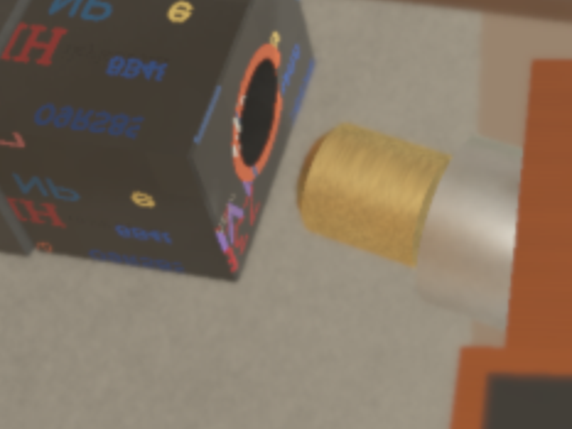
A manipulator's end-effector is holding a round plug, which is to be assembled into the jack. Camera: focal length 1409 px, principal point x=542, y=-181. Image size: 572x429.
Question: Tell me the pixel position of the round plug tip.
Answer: x=315, y=171

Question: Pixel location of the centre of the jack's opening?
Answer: x=258, y=112

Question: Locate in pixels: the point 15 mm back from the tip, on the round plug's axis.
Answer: x=463, y=221

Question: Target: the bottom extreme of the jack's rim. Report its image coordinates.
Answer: x=248, y=167

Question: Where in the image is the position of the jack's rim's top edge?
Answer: x=268, y=57

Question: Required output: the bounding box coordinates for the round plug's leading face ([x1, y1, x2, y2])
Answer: [295, 133, 334, 210]

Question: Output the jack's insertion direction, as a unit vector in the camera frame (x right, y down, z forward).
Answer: [-0.98, -0.10, 0.15]

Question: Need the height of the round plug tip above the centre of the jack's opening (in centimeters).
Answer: 0.9 cm

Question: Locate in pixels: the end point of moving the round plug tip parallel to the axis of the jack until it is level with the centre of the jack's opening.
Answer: x=227, y=159

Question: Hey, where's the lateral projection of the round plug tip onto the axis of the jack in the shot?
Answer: x=342, y=123

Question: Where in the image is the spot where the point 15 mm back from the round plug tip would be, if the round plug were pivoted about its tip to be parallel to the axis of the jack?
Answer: x=473, y=194

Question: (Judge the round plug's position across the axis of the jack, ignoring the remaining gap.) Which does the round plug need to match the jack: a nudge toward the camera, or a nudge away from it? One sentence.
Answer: It needs a nudge away from the camera.

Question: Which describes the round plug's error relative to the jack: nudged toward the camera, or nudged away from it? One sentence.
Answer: It's nudged toward the camera.

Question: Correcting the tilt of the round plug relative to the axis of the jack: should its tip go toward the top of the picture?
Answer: no

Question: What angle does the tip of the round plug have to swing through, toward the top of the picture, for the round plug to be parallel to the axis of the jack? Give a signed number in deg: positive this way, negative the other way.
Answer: -9

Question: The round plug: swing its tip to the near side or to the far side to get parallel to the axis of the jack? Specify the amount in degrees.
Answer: near side, 7°

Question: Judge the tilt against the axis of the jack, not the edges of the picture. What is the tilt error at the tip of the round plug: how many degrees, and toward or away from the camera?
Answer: 7° away from the camera
